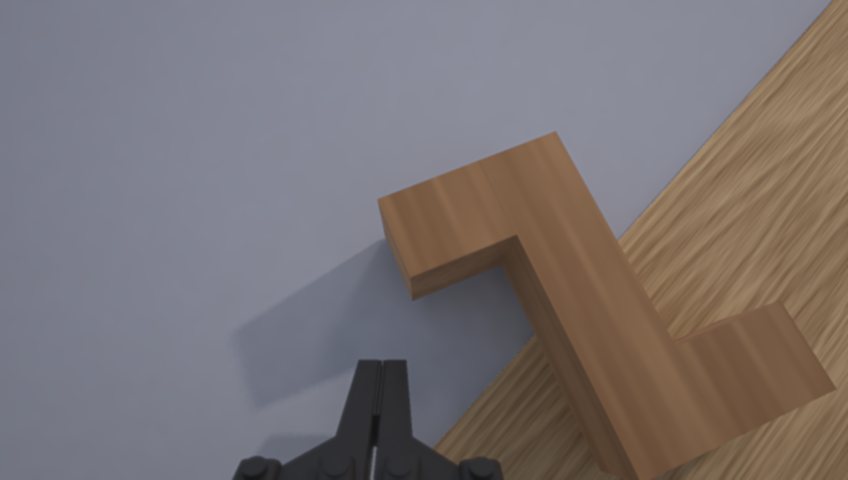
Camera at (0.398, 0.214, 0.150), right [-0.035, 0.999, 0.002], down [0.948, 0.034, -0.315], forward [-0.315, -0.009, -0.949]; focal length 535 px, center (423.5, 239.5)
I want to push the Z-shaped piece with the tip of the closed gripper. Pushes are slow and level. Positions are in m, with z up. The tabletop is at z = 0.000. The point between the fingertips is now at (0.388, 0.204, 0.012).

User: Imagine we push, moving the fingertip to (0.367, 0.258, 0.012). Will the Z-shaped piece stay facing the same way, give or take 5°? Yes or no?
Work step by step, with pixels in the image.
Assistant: The push goes from (383, 375) to (593, 297).
In the image, it goes mostly right.
The center of mass is at (578, 300).
The push's line passes through the center of mass.
Pushing right, through the center of mass, slides it with almost no turn.
Answer: Yes
